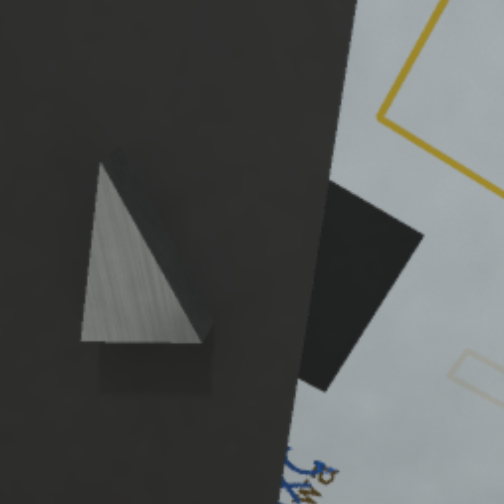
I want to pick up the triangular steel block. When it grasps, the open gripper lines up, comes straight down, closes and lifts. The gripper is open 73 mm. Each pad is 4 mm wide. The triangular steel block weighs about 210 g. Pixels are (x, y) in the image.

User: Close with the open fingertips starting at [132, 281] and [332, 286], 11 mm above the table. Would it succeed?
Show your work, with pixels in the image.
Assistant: Way in: a finger hits the triangular steel block at [121, 284].
Answer: No
